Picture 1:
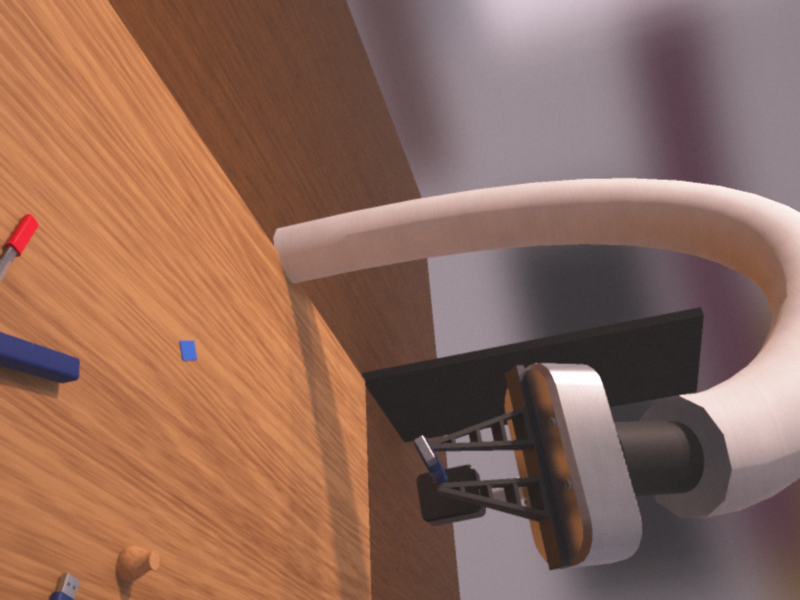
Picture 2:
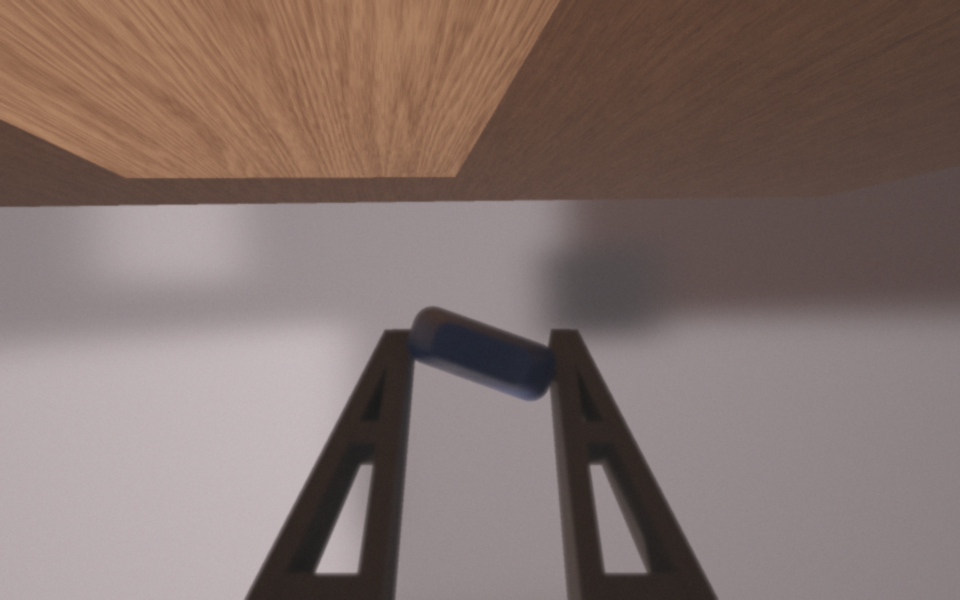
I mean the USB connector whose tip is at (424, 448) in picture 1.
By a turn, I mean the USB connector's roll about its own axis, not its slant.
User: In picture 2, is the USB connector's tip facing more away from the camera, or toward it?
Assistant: away
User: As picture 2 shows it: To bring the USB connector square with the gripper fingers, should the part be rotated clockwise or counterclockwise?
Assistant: counterclockwise
